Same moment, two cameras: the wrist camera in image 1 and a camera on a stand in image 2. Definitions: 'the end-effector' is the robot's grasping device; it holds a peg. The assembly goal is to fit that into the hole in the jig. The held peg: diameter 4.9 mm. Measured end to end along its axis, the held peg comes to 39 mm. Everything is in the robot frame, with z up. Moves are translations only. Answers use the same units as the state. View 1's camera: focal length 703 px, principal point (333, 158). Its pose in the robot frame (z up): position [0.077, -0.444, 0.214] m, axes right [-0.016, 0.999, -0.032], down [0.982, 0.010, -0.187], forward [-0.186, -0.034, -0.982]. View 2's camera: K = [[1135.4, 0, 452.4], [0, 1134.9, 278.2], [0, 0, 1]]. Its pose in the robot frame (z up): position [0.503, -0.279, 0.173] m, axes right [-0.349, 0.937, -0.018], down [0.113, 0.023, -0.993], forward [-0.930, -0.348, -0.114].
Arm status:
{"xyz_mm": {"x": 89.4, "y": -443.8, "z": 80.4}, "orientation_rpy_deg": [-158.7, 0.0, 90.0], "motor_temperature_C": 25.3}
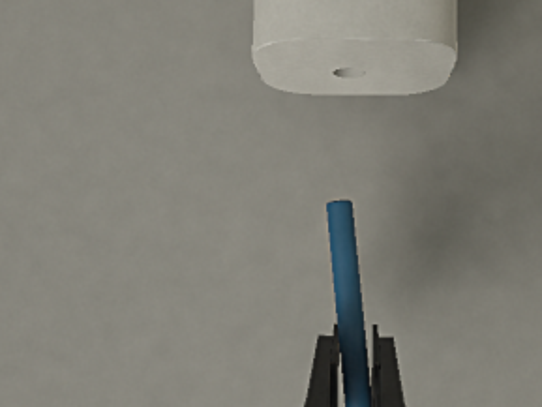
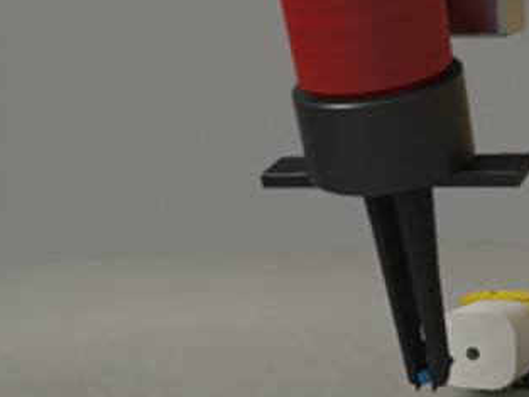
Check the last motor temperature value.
25.3 C
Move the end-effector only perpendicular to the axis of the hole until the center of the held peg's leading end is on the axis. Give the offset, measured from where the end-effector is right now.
{"x": 0.0, "y": 1.6, "z": -1.7}
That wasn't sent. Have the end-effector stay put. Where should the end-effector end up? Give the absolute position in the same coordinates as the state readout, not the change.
{"x": 89.4, "y": -443.8, "z": 80.4}
